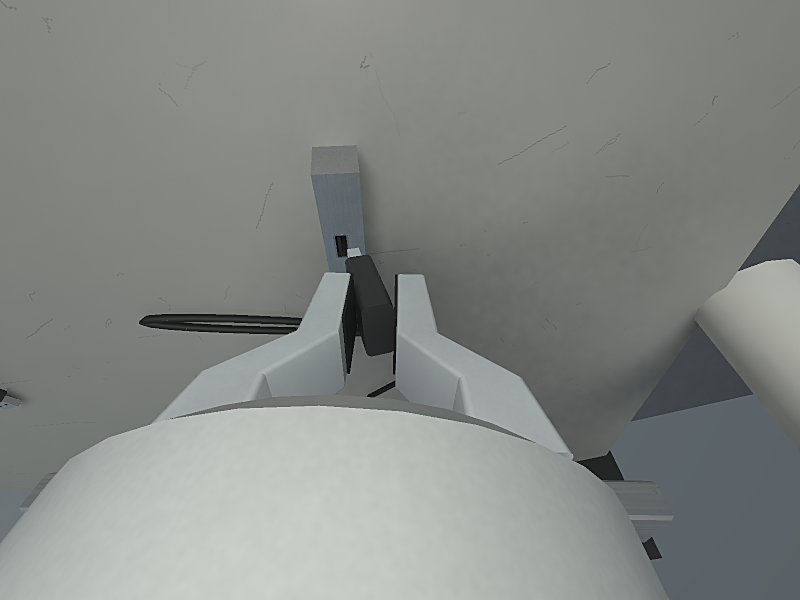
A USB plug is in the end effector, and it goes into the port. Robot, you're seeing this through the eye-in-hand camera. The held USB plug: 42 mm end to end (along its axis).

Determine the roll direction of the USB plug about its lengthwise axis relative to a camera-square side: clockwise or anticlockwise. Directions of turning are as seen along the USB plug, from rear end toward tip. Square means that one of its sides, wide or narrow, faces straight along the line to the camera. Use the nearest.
Clockwise
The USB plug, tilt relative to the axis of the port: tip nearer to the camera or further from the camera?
Further
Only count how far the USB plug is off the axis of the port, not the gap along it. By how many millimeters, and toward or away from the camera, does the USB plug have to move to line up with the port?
13 mm away from the camera.
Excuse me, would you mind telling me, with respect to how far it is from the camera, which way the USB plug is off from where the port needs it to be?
Too near the camera
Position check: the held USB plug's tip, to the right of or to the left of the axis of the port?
Right
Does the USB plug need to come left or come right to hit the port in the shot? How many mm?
Left, 5 mm
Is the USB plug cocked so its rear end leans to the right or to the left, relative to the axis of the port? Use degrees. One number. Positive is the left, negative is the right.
-6.8
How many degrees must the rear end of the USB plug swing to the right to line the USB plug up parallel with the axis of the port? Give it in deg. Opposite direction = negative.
-6.8
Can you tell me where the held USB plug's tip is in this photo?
(354, 262)
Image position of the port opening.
(341, 246)
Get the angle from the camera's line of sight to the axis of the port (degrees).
42.5 degrees
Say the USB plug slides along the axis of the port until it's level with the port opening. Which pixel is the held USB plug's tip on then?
(351, 221)
